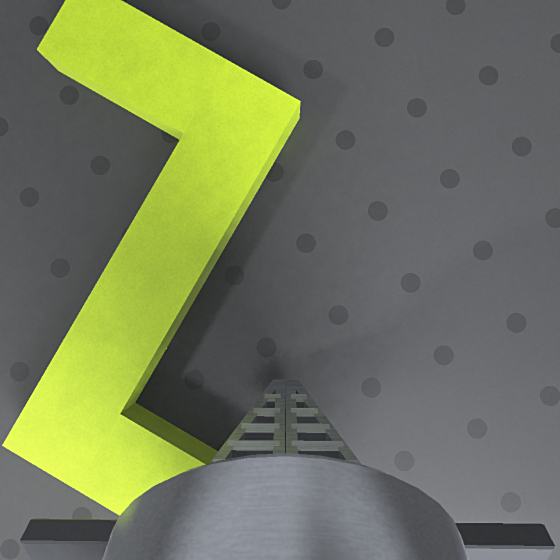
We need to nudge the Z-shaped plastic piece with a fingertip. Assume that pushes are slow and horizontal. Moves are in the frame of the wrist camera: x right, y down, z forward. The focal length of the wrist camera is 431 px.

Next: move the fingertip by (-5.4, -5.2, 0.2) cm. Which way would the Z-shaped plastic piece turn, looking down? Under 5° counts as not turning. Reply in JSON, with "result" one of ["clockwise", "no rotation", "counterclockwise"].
{"result": "no rotation"}
